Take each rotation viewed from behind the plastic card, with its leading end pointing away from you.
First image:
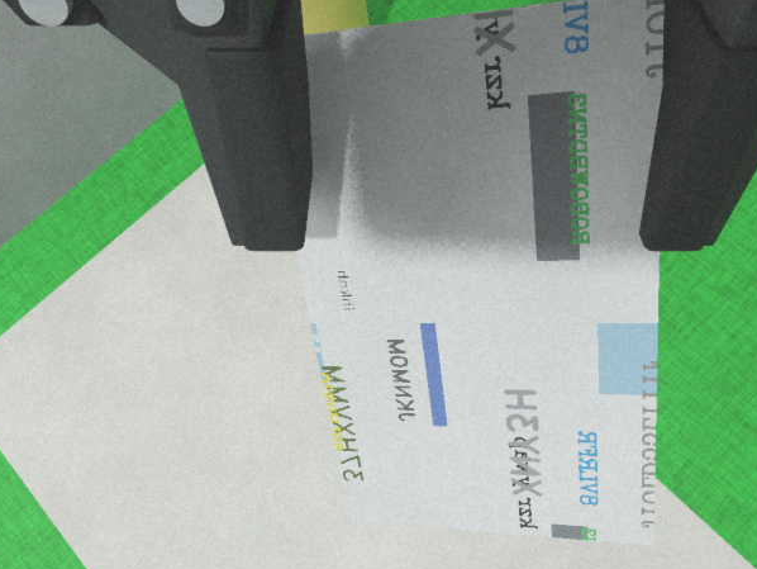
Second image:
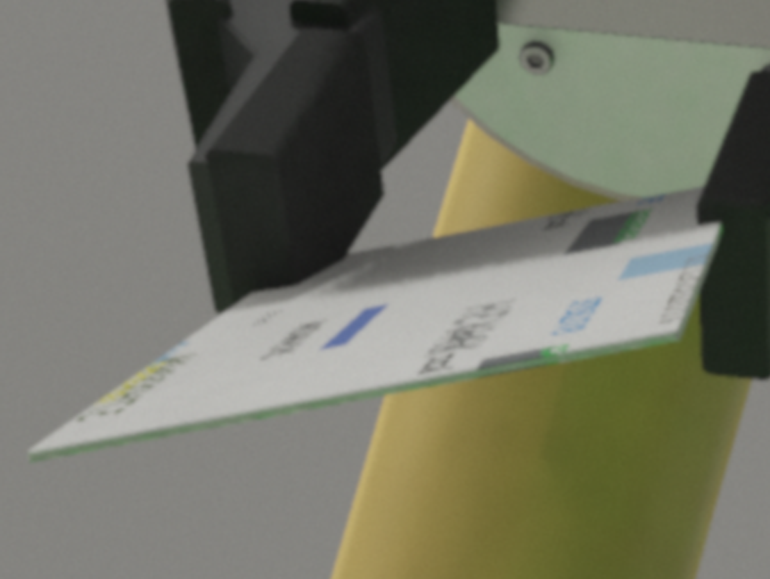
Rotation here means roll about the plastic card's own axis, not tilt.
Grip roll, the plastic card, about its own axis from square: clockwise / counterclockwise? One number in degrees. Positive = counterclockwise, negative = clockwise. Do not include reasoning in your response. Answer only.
-15
